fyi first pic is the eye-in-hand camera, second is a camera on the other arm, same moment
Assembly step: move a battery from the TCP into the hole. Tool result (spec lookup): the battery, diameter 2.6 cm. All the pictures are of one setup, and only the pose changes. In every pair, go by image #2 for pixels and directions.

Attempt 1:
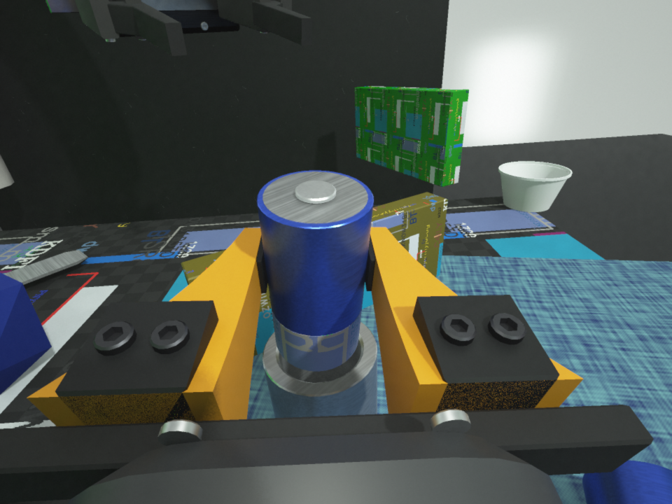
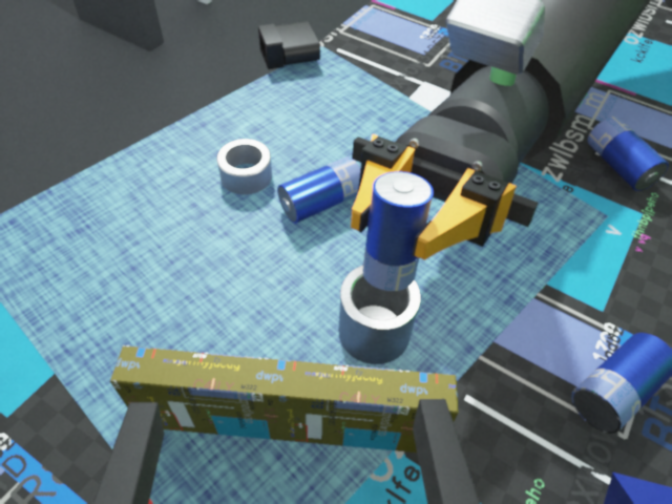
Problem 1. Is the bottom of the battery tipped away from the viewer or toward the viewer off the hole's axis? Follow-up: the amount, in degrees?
Toward, 11°
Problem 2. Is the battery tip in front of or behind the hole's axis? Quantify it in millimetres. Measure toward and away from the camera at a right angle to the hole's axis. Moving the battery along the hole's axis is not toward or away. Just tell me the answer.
Behind, 5.8 mm
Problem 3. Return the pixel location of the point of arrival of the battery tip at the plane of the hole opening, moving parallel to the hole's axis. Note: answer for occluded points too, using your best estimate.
(386, 285)

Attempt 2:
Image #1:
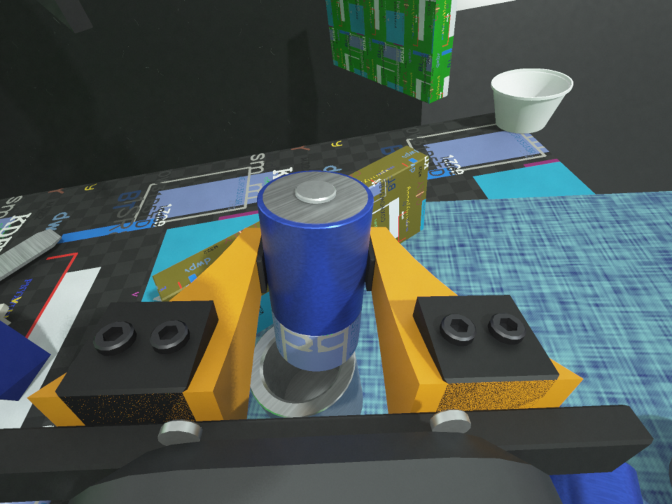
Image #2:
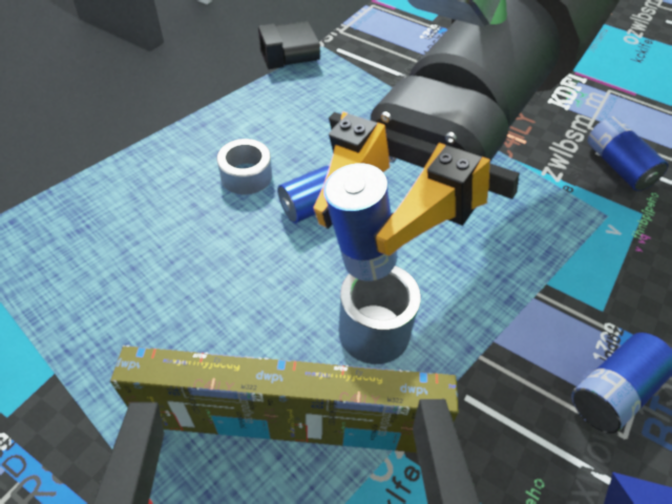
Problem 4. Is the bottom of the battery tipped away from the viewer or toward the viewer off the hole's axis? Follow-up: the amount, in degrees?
Away, 2°
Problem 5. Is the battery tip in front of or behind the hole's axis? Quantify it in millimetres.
Behind, 6.2 mm
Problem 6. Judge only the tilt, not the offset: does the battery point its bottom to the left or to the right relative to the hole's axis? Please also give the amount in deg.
Right, 12°
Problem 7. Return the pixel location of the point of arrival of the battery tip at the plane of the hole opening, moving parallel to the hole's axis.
(367, 281)

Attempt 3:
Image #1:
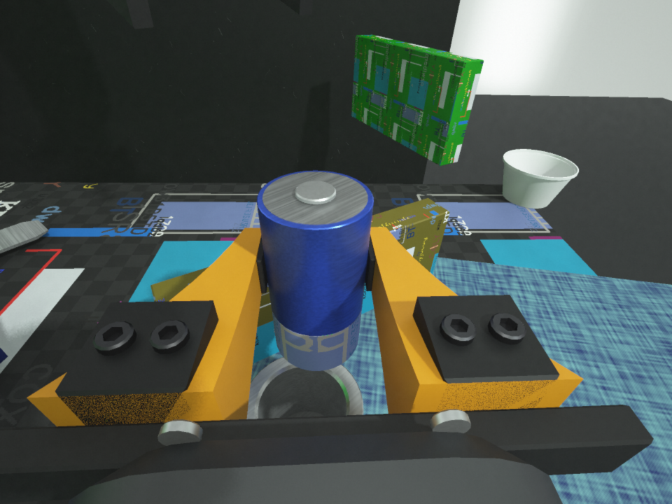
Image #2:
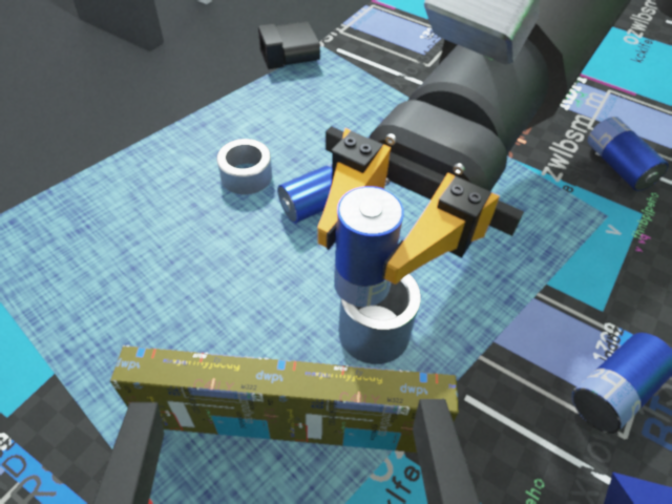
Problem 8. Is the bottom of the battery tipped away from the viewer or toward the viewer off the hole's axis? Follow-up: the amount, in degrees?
0°
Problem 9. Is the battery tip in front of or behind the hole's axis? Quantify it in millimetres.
In front, 9.0 mm
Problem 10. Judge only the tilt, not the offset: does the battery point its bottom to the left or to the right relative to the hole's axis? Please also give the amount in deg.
0°
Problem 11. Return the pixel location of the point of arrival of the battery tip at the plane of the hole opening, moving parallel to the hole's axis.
(359, 306)

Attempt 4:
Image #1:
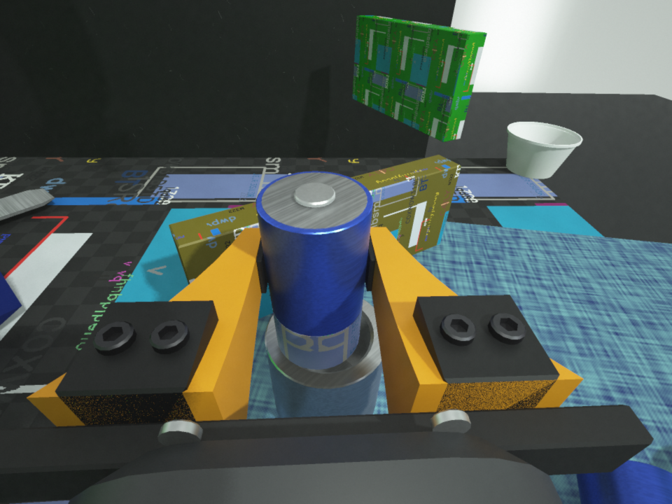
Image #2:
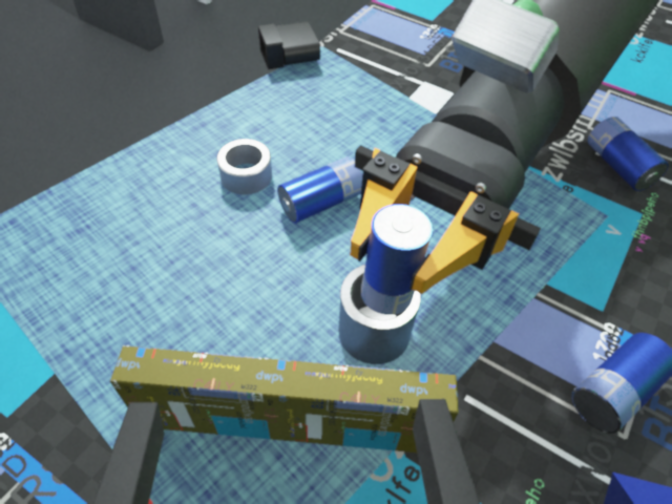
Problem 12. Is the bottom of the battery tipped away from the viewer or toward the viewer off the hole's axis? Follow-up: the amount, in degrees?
Toward, 2°
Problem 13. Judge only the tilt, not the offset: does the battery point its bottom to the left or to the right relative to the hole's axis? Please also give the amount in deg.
Left, 1°
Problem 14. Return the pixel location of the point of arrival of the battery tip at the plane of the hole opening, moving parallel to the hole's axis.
(386, 294)

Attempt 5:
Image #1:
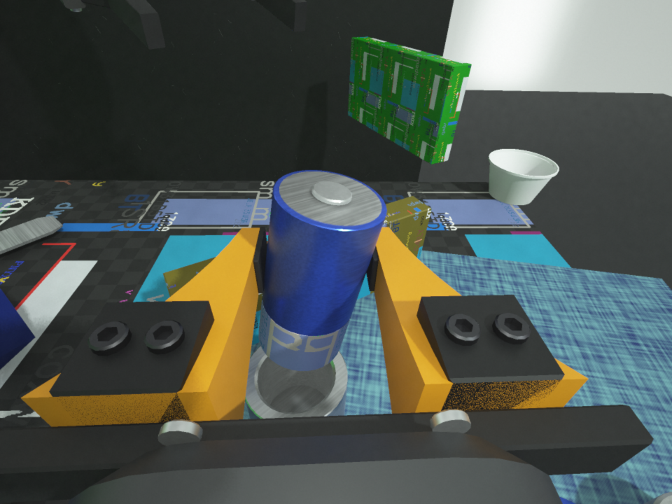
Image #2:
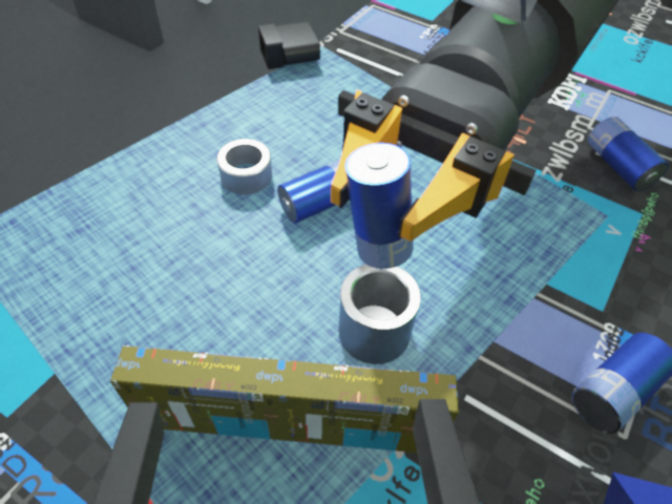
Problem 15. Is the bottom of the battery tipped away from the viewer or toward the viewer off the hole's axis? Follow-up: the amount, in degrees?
Toward, 3°
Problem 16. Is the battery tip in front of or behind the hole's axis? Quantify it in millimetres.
Behind, 5.4 mm
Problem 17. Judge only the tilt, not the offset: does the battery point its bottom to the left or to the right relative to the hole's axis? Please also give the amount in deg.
Right, 10°
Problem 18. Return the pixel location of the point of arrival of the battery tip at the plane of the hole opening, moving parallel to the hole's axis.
(379, 284)

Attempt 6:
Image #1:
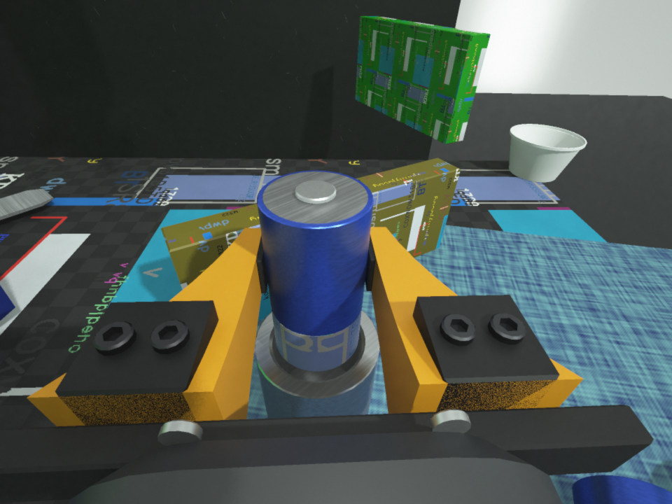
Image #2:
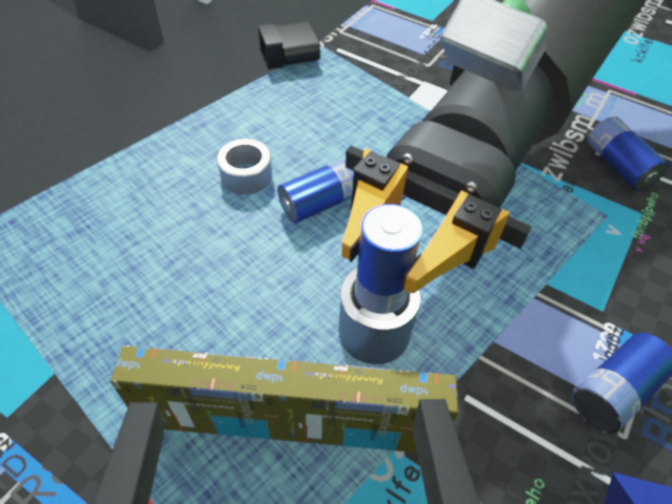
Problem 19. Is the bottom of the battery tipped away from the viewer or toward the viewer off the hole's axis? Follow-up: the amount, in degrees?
0°
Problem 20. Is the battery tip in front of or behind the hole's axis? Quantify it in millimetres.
0.0 mm
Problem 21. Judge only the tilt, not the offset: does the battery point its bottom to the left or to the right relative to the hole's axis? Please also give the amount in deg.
0°
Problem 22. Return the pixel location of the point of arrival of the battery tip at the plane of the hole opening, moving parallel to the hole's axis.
(380, 294)
